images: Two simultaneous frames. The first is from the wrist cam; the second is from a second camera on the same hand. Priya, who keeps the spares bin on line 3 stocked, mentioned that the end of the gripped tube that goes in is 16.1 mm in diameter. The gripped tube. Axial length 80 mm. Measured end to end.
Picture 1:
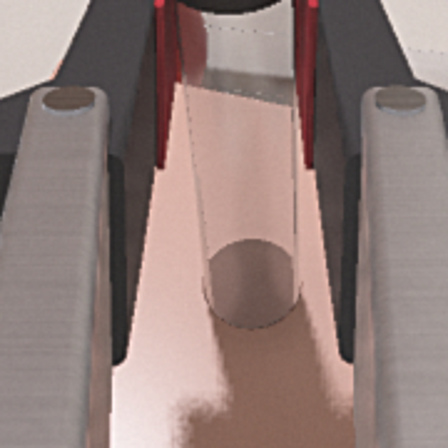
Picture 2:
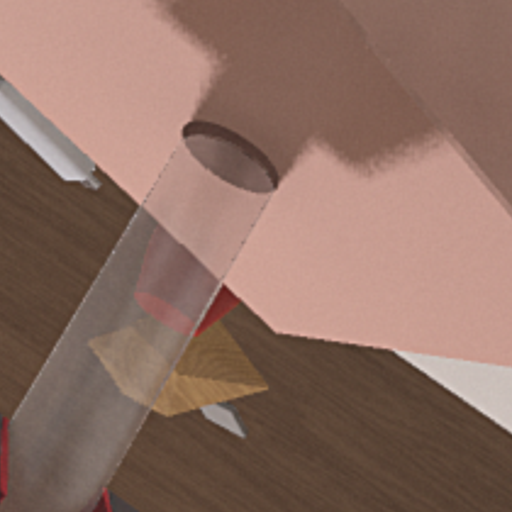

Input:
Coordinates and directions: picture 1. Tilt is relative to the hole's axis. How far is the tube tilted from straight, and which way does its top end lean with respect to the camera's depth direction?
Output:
2 degrees, top end toward the camera

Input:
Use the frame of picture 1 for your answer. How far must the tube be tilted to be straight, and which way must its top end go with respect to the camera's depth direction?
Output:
2 degrees, top end away from the camera

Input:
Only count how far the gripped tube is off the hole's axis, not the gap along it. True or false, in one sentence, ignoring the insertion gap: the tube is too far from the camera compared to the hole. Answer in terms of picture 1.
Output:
False, it is not too far from the camera.

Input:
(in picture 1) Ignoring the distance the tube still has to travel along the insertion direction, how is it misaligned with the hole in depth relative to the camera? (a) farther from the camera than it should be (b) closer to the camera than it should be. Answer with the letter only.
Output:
b
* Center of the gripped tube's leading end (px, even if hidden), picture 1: (253, 285)
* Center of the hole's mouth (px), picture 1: (252, 282)
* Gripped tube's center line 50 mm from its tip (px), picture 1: (240, 85)
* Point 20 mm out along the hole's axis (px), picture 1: (253, 207)
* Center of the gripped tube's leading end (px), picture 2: (227, 165)
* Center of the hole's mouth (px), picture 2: (229, 158)
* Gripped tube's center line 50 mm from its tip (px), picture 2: (58, 453)
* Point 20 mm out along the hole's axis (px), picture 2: (158, 263)
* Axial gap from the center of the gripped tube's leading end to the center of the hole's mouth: 2.0 mm
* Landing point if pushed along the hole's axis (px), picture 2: (234, 154)
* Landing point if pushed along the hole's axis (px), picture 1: (252, 292)
